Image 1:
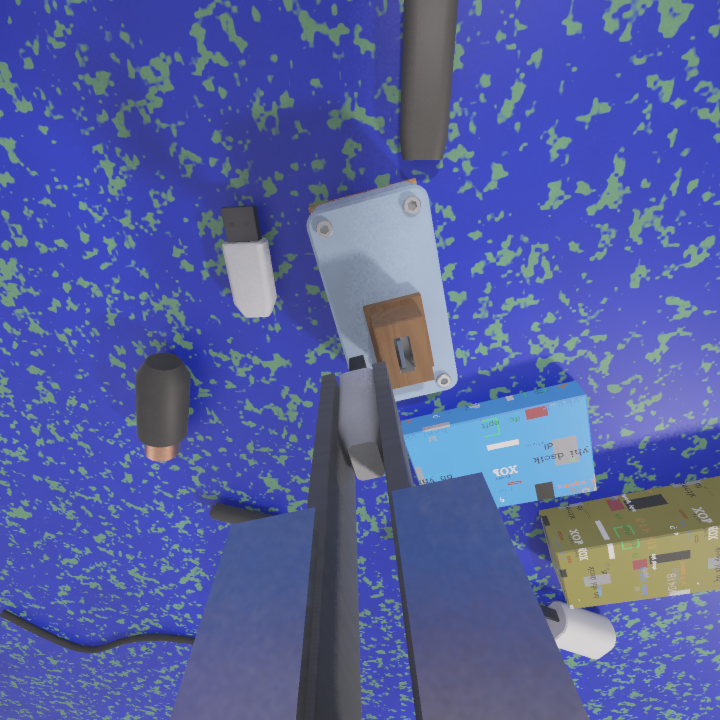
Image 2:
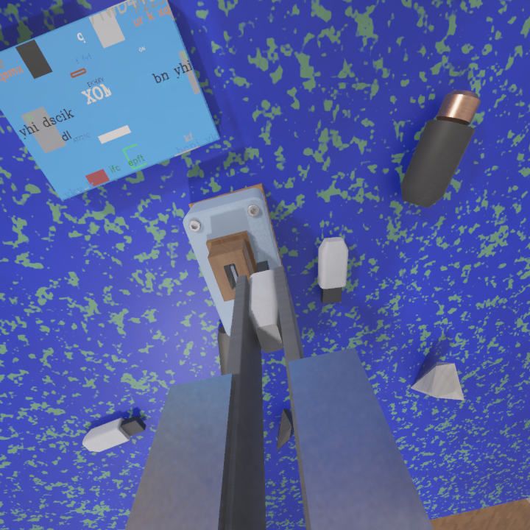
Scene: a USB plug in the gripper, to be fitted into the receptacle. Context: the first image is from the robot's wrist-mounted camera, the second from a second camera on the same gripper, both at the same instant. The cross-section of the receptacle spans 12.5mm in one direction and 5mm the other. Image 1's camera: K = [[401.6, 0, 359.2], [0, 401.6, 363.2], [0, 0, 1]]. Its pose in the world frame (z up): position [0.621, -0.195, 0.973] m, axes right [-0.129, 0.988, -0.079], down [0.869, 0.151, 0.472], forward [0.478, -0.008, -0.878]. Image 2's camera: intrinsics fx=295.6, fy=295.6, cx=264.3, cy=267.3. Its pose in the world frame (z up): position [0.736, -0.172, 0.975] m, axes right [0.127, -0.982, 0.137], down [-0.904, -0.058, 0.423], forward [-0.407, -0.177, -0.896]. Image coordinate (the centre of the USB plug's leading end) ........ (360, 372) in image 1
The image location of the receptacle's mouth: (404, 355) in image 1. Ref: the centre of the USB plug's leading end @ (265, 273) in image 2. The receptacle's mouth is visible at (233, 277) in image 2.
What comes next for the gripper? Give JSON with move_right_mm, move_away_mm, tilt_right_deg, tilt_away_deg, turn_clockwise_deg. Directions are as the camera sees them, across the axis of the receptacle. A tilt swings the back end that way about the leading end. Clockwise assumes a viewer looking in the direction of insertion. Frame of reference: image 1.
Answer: {"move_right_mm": 14.5, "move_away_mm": -1.2, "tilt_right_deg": 0, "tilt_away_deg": 0, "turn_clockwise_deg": 0}
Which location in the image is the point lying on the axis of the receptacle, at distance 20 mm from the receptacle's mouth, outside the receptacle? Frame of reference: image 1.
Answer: (414, 386)
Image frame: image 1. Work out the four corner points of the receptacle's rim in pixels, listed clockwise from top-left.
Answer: (392, 339), (408, 335), (416, 370), (401, 373)
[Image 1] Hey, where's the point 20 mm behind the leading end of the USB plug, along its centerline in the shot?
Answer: (363, 408)
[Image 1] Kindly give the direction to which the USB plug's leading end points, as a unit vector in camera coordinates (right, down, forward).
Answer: [-0.03, -0.45, 0.89]
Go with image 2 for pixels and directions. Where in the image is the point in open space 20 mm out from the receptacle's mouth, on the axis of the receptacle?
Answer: (229, 302)
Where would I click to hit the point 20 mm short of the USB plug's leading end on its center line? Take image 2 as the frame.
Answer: (267, 299)
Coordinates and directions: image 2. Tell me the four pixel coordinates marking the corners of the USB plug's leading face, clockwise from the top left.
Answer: (256, 262), (267, 260), (273, 284), (263, 286)
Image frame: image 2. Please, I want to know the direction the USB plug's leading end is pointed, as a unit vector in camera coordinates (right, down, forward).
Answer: [-0.03, -0.45, 0.89]
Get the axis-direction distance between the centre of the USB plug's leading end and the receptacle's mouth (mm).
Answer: 5
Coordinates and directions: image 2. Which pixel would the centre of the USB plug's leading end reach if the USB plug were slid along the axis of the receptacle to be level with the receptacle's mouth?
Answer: (265, 268)
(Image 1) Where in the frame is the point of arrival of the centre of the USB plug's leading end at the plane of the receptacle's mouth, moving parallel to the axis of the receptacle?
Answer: (360, 366)
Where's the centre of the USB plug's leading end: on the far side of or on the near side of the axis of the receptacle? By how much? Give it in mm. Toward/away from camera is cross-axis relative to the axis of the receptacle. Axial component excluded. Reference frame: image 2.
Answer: 4 mm to the near side
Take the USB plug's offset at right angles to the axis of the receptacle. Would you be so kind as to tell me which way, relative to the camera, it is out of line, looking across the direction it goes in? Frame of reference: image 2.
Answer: Toward the camera
